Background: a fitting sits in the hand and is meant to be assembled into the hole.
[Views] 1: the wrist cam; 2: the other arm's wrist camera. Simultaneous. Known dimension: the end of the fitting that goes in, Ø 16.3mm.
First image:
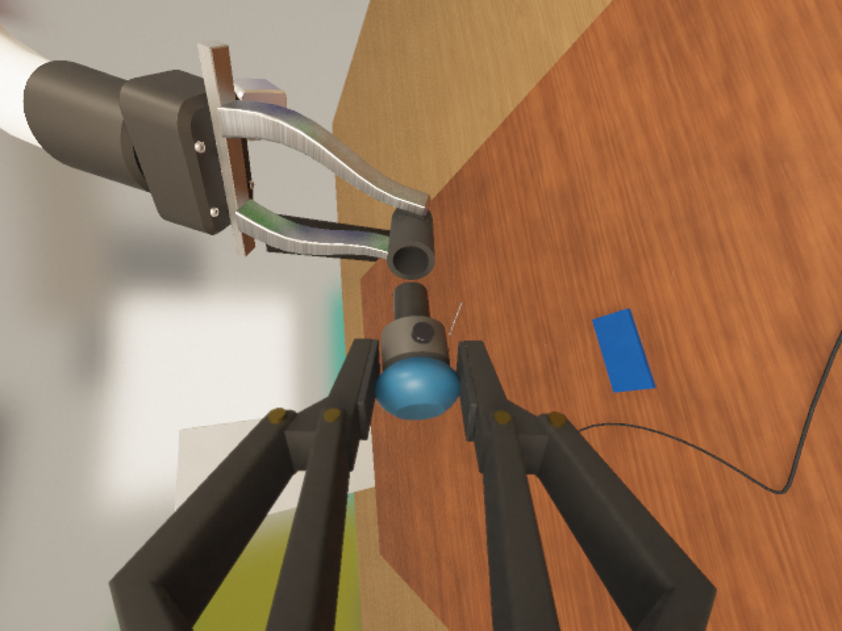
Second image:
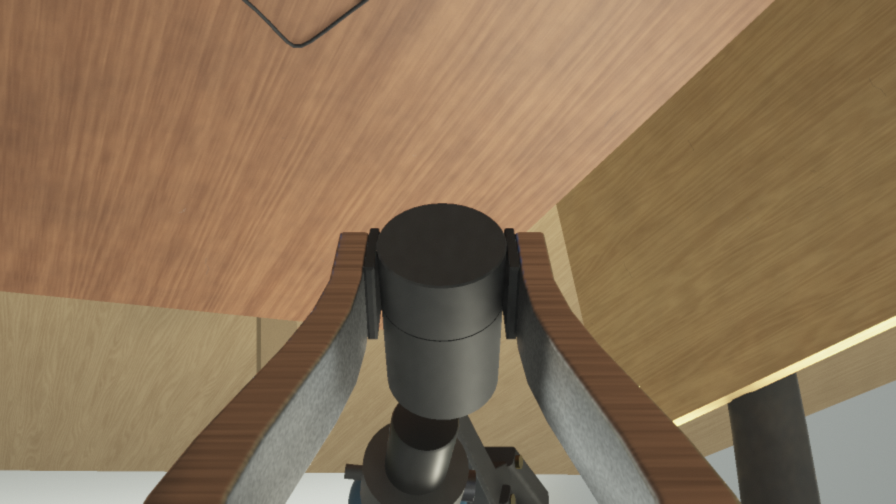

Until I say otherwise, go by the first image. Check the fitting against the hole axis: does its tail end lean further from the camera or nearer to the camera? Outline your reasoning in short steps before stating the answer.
Tip at (410, 292)
50 mm back along its center line: (418, 393)
If it were straight, that would be at (407, 385)
The difference has a component of 10.3 px further from the camera
At about 1.38 px/mm, that's 10.3 / 1.38 = 7.5 mm
Its tail end leans asin(7.5 / 50) = 9° that way, so its tip points nearer to the camera
=> Further
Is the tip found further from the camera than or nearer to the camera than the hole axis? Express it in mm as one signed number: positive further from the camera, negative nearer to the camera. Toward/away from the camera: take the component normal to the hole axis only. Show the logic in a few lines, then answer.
The first image: tip at (410, 292), hole at (410, 261)
The second image: tip at (425, 420), hole at (442, 373)
Let g be the gap along the axis, d the offset away from the first image's camera, and s the offset to the right in the first image
s ≈ 0.2 mm
In the first image it looks 14.5 mm out along the axis: 0.6 g + 0.8 d = 14.5
In the second image it looks 10.9 mm out along the axis: 0.64 g - 0.17 d - 0.75 s = 10.9
Solving: g = 18.4 mm, d = 4.3 mm
=> 4.3
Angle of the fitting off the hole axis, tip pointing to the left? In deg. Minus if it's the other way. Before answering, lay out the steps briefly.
Tip at (410, 292)
50 mm back along its center line: (418, 393)
If it were straight, that would be at (407, 385)
The difference has a component of 11.8 px to the right
At about 2.67 px/mm, that's 11.8 / 2.67 = 4.4 mm
Its tail end leans asin(4.4 / 50) = 5° that way, so its tip points to the left
=> 5
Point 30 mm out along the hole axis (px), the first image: (409, 303)
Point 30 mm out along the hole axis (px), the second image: (443, 452)
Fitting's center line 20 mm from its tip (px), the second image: (417, 459)
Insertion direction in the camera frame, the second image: [-0.01, -0.75, -0.66]
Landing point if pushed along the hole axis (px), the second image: (423, 370)
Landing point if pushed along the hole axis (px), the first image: (411, 268)
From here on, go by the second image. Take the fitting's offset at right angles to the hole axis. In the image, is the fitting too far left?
Yes
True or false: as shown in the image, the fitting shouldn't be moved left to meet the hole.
True
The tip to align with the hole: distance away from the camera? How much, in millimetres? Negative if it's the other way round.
-1.1
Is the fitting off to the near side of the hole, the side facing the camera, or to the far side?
far
